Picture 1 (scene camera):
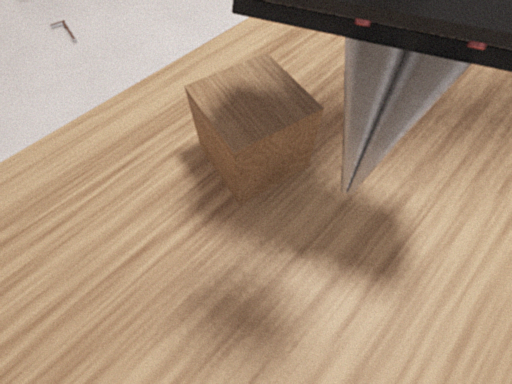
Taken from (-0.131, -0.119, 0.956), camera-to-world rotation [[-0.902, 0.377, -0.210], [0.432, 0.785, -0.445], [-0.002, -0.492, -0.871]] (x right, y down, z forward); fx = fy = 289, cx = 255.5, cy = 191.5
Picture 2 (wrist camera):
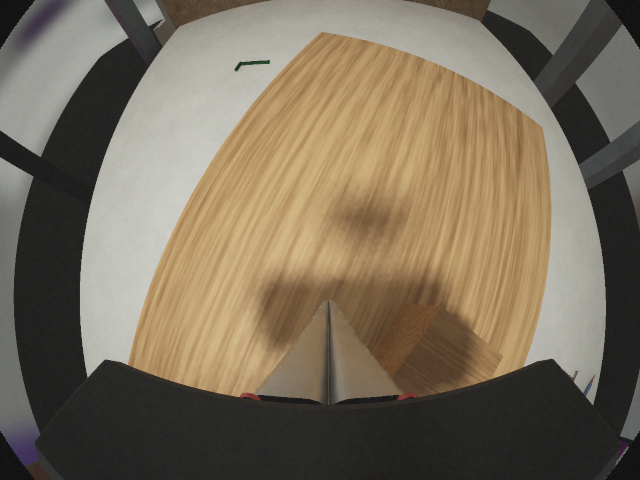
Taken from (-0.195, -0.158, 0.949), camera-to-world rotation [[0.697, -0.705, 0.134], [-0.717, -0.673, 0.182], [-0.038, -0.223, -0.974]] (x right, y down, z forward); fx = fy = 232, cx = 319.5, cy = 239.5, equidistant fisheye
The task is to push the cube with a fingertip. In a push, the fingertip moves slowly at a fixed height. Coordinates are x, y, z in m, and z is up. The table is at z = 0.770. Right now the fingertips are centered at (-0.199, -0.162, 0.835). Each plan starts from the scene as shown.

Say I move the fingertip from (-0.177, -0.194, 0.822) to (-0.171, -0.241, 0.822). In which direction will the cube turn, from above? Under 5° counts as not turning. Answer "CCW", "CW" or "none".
CW

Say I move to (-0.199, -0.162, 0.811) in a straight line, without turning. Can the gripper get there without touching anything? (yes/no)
yes

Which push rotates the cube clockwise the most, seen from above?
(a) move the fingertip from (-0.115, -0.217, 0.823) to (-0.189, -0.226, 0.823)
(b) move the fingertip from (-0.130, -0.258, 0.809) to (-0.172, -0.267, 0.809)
(b)

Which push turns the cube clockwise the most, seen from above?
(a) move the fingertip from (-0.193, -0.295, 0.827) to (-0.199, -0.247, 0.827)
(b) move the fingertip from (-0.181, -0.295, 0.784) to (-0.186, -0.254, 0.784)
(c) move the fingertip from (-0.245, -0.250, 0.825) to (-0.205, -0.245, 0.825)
(a)

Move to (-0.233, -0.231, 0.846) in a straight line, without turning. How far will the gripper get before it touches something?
All the way

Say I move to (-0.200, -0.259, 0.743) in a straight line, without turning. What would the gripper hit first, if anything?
The cube

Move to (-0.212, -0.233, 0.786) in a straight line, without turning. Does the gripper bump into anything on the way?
Yes
